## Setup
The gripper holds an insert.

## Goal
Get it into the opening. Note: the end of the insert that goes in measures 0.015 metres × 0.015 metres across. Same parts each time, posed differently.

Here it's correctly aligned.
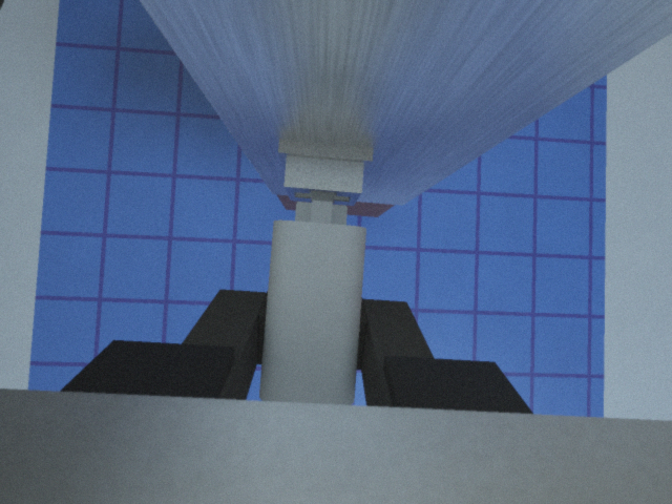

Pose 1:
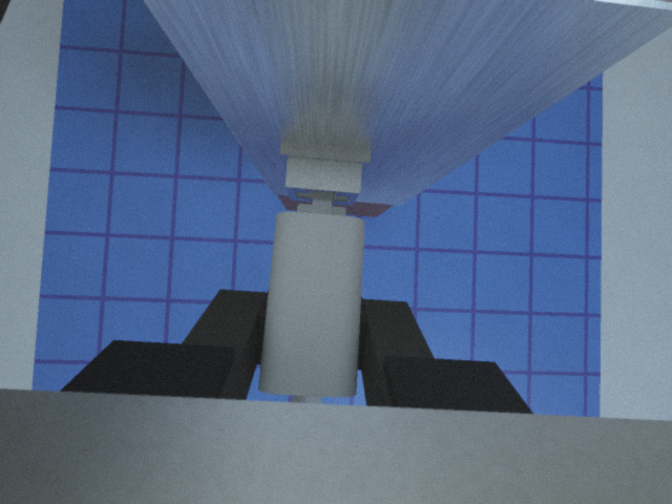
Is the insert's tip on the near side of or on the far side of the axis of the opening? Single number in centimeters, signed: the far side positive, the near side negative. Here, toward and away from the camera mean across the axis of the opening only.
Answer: 0.2
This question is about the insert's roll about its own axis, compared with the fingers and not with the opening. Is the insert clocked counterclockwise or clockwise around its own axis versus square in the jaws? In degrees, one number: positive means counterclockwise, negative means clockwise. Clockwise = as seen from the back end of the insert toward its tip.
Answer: 0
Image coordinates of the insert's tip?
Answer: [321, 208]
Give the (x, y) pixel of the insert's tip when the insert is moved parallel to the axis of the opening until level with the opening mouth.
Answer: [322, 198]

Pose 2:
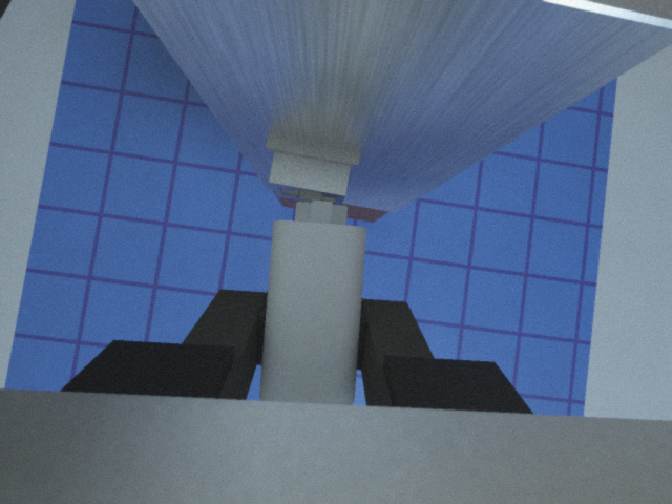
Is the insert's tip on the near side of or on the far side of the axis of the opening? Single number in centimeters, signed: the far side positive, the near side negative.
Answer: -0.1
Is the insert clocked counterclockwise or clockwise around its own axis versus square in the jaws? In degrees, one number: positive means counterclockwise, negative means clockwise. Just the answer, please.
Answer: 0
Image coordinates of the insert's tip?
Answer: [322, 205]
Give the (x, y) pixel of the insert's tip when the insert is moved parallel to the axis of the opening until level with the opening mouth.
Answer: [323, 198]

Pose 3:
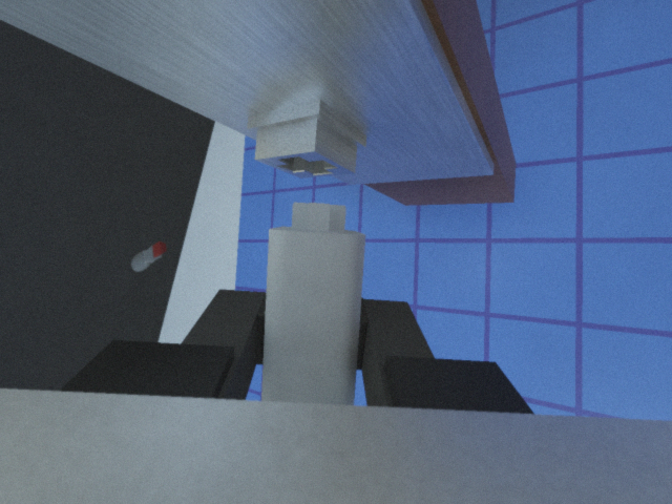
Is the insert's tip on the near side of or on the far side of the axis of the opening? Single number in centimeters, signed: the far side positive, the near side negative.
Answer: -0.2
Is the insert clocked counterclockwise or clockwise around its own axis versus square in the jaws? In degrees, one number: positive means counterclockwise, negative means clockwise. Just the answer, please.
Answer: 0
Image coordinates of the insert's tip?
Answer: [319, 204]
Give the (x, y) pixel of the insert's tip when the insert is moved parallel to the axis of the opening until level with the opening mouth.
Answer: [322, 166]

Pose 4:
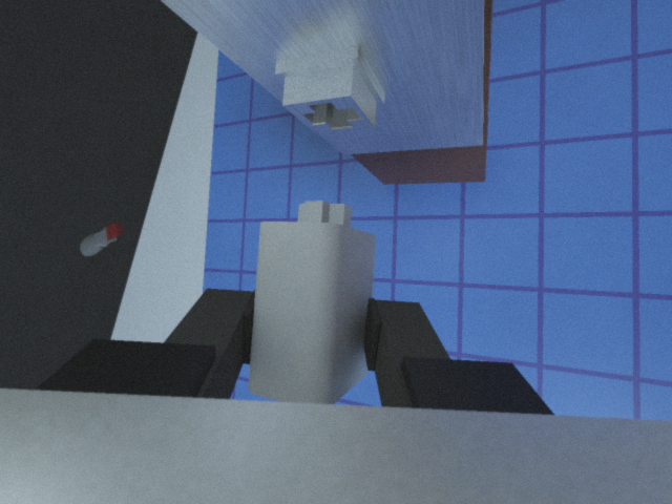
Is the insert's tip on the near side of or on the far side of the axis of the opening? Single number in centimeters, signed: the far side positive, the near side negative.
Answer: 0.1
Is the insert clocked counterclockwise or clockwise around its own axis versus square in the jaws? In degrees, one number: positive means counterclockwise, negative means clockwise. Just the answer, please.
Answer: 27
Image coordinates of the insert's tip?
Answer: [325, 205]
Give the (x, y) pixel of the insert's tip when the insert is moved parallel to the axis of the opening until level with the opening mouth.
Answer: [331, 118]
